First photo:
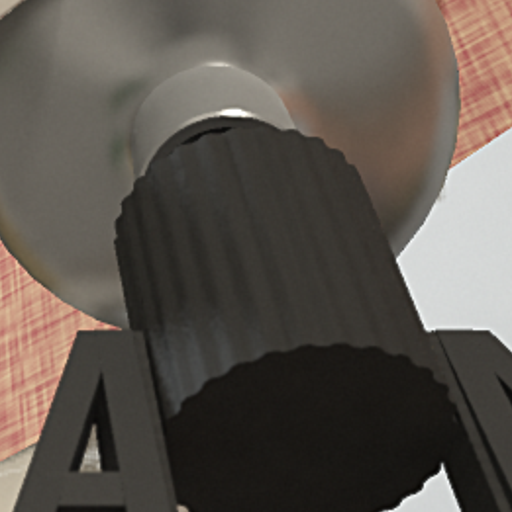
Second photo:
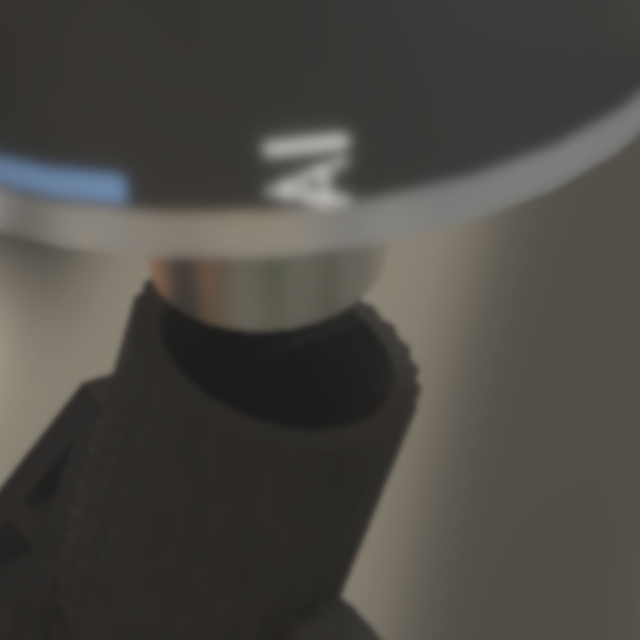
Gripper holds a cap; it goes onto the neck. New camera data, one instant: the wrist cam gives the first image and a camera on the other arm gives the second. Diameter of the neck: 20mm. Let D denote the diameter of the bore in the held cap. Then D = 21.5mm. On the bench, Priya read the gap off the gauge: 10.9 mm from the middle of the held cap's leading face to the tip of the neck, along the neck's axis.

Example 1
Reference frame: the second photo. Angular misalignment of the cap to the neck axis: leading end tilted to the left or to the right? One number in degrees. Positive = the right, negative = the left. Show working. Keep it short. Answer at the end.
Leading end at (277, 343)
30 mm back along its center line: (193, 589)
If it were straight, that would be at (289, 568)
The difference has a component of 96.3 px to the left
At about 10.18 px/mm, that's 96.3 / 10.18 = 9.5 mm
Its back end leans asin(9.5 / 30) = 18° that way, so its leading end points to the right
Answer: 18

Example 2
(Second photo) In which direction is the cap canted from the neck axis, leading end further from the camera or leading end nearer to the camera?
further

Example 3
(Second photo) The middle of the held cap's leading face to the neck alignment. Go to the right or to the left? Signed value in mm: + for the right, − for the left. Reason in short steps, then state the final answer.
Leading end at (277, 343), neck at (267, 251)
Gap along the axis ≈ 10.9 mm
Pushed straight on, it lands at (272, 246)
Its miss has a component of 5.3 px to the right
Scale that way ≈ 11.94 px/mm
Offset = 5.3 / 11.94 = 0.4 mm
Answer: -0.4

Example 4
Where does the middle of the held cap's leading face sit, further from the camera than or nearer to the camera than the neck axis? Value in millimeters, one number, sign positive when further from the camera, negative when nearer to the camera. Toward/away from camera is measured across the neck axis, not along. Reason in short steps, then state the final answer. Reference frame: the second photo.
The second photo: leading end at (277, 343), neck at (267, 251)
The first photo: leading end at (239, 226), neck at (226, 195)
Let g be the gap along the axis, d the offset away from the second photo's camera, and s the offset to the right in the second photo
s ≈ 0.4 mm
In the second photo it looks 8.1 mm out along the axis: 0.78 g - 0.63 d = 8.1
In the first photo it looks 0.4 mm across the axis (right is positive): 0.95 d - 0.3 s = 0.4
Solving: g = 10.8 mm, d = 0.5 mm
Answer: 0.5
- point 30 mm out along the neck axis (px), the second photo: (281, 498)
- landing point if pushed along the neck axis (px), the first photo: (228, 189)

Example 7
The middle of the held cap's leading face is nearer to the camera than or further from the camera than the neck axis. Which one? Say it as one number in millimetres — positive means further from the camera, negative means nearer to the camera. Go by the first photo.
-0.6
